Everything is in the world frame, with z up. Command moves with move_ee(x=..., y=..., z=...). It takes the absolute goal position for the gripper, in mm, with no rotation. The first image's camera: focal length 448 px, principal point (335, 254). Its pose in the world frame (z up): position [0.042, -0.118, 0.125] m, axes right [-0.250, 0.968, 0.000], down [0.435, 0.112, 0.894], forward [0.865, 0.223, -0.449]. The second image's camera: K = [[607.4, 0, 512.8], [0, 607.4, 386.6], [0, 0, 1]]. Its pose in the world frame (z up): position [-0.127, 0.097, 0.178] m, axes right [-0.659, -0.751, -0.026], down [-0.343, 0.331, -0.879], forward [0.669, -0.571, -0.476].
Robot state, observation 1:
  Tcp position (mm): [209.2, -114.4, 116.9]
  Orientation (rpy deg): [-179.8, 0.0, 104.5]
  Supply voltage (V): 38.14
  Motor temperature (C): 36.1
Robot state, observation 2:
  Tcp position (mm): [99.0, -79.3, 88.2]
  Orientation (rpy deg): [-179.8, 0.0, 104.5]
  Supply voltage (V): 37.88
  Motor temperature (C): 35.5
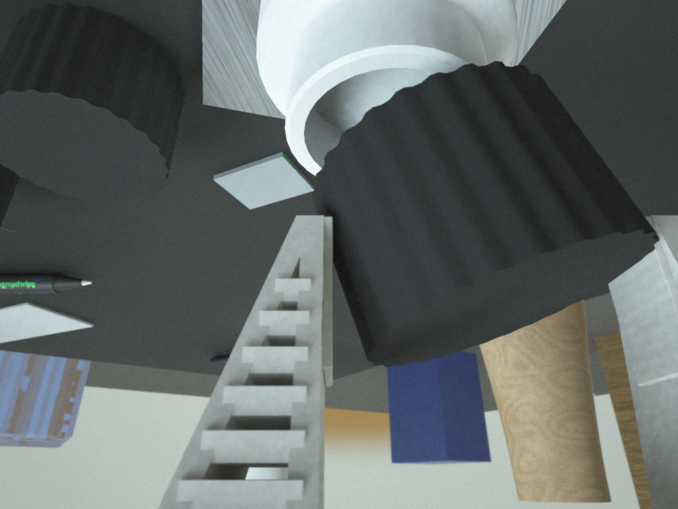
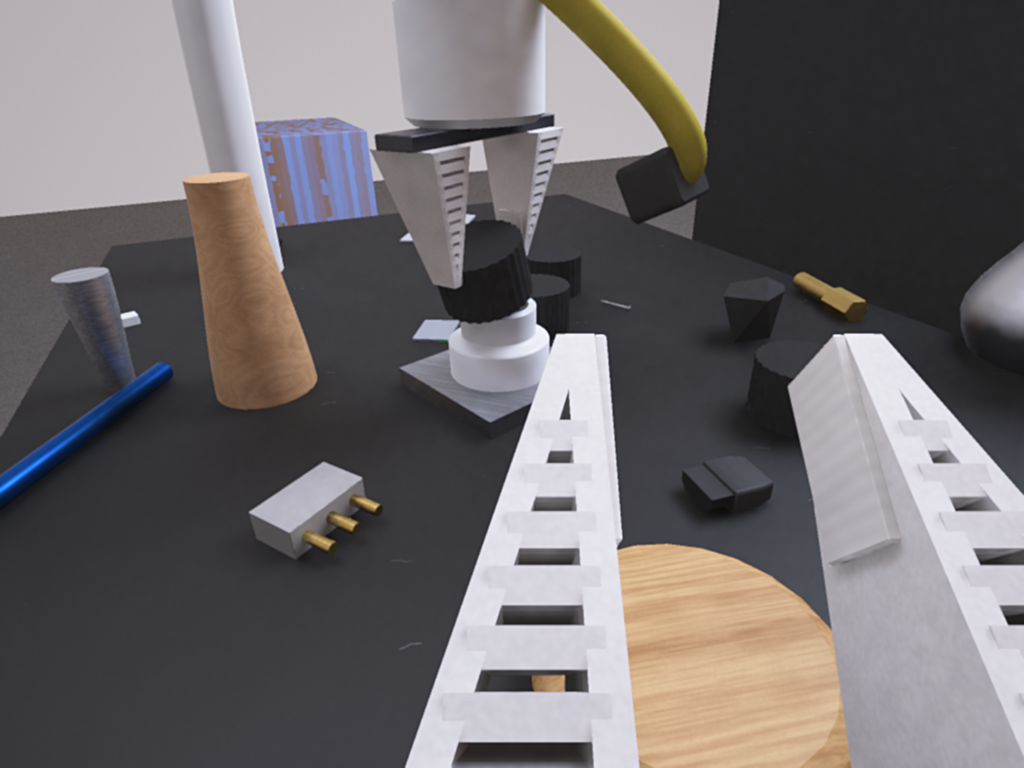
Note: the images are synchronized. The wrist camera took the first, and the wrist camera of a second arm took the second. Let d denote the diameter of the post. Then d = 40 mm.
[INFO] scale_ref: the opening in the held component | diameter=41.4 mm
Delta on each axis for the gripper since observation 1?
[-110.2, 35.1, -28.7]

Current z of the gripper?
88.2 mm
